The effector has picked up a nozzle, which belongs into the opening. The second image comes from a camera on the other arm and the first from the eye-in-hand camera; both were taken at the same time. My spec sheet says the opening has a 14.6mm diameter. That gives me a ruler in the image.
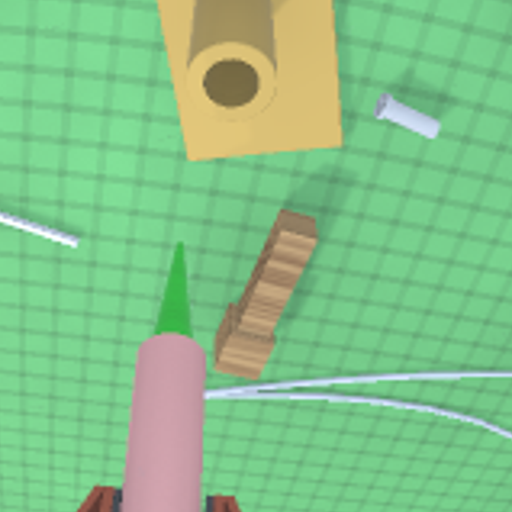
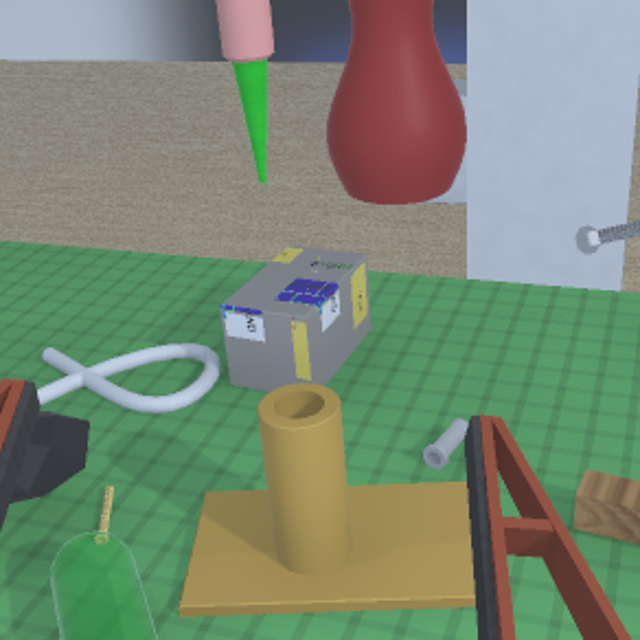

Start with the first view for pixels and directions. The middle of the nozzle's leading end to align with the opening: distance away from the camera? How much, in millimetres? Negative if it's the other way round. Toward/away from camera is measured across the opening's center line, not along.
0.2
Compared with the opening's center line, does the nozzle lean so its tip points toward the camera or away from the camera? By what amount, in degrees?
0.0°
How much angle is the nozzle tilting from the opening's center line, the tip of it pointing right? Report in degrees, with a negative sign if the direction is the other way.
0.0
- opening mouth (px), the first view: (231, 83)
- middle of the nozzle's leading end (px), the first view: (180, 245)
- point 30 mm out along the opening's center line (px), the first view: (230, 142)
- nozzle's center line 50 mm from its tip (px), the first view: (164, 448)
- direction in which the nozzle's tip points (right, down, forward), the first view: [0.00, -0.78, 0.63]
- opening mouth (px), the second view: (298, 404)
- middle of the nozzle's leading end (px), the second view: (263, 182)
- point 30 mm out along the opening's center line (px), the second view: (289, 311)
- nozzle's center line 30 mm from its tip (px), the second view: (249, 55)
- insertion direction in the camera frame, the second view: [0.07, 0.88, 0.48]
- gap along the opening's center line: 69.6 mm
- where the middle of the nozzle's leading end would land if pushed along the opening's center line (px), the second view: (289, 423)
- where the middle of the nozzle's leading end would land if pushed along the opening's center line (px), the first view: (194, 81)
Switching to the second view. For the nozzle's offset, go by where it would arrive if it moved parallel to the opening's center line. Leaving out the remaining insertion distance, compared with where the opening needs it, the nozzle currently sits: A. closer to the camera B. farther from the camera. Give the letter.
A
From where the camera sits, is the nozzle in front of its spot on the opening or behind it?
in front
